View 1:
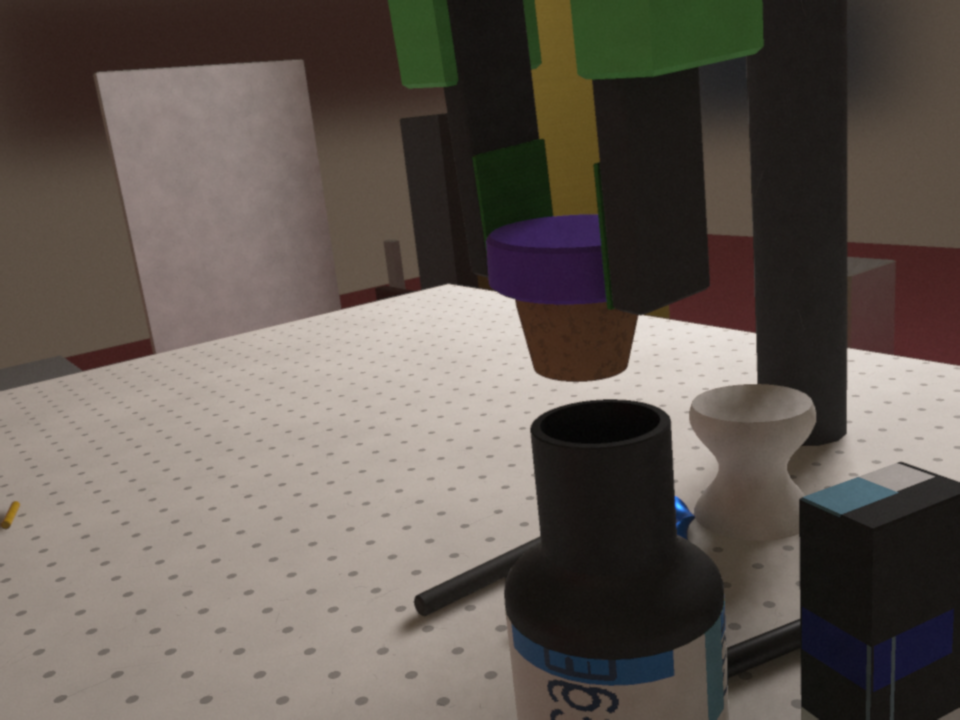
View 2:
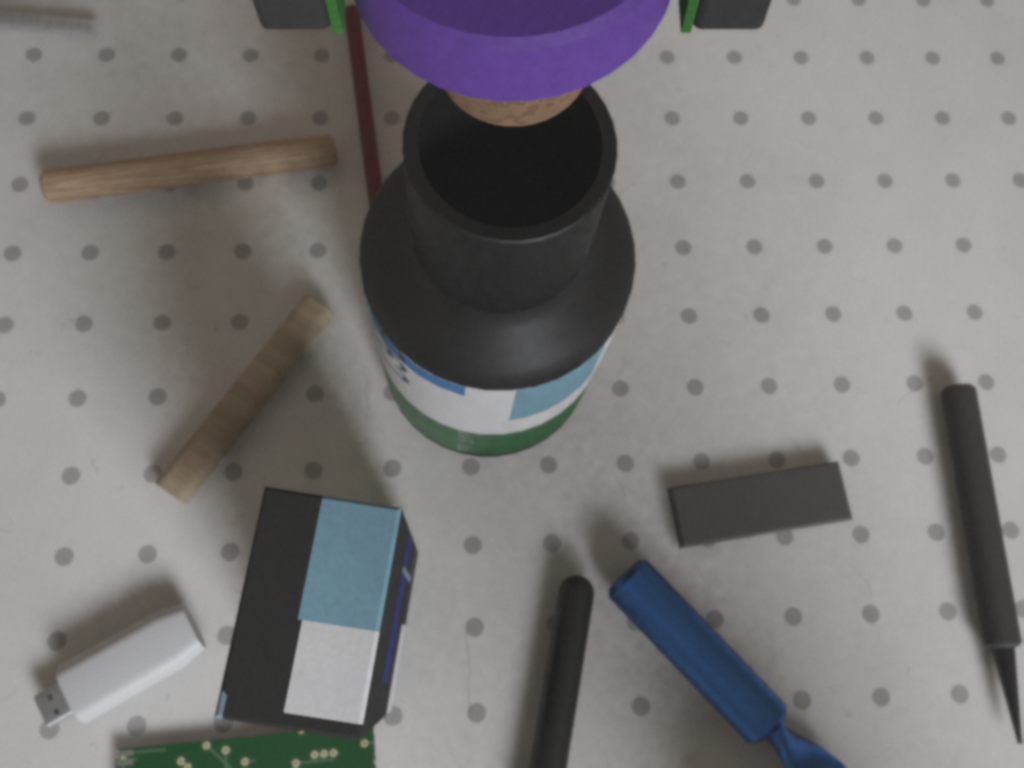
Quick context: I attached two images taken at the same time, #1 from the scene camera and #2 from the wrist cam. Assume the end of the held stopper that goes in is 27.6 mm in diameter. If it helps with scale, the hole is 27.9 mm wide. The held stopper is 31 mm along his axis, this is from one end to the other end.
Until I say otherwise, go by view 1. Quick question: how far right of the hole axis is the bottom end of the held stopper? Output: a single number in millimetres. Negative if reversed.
-3
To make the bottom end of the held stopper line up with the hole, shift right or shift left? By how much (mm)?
3 mm right
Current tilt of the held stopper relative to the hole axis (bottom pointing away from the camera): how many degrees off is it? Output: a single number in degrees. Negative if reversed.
3
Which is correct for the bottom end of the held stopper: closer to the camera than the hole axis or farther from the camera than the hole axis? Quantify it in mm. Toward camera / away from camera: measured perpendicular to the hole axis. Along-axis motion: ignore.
3 mm closer
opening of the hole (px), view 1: (599, 421)
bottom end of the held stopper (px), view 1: (580, 365)
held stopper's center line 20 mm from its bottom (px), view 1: (577, 279)
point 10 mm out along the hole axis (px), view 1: (596, 380)
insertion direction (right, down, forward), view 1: [0.11, 0.96, 0.27]
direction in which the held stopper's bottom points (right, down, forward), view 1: [0.07, 0.94, 0.32]
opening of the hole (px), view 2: (510, 142)
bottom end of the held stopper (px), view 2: (513, 57)
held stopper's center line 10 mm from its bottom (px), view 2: (513, 11)
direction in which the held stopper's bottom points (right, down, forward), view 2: [0.01, 0.26, 0.96]
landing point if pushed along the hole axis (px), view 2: (507, 114)
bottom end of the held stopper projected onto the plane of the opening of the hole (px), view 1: (585, 427)
